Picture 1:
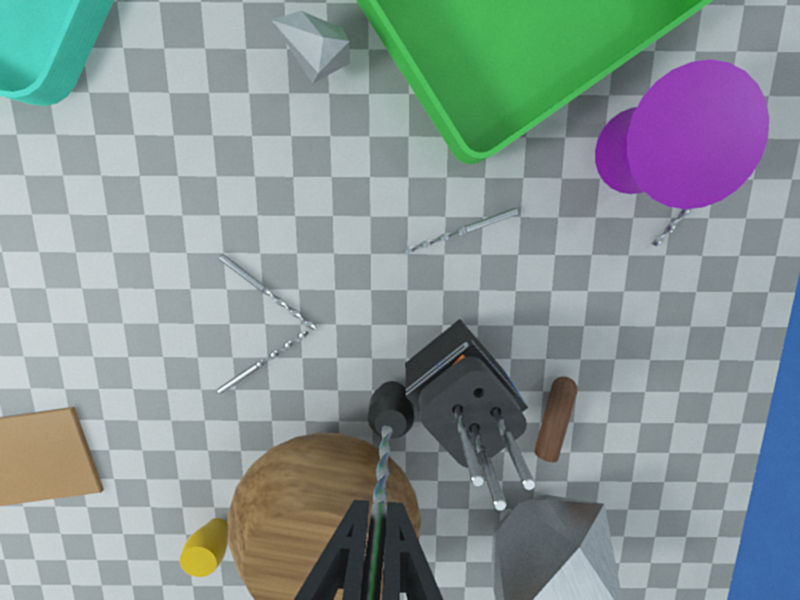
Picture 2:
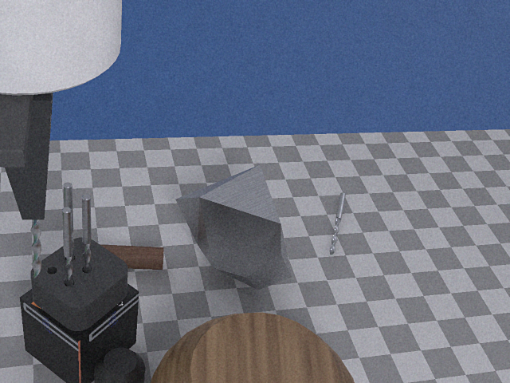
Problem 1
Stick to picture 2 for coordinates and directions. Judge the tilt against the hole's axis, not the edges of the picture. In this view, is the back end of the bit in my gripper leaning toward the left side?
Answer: No
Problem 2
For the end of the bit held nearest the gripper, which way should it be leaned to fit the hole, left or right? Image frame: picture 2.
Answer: left
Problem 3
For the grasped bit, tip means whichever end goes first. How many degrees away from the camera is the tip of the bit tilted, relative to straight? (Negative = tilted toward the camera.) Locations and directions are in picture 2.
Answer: 1.8°
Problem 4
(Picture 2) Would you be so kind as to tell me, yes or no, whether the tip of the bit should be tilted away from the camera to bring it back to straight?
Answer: No
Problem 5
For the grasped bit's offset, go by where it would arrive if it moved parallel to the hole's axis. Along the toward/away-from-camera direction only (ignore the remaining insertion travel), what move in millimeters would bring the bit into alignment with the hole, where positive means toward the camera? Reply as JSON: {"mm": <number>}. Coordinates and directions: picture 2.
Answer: {"mm": -38.8}
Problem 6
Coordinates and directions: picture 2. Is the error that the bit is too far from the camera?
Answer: No
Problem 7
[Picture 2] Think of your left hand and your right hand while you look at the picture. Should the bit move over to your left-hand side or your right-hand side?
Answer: It should move over to the right-hand side.
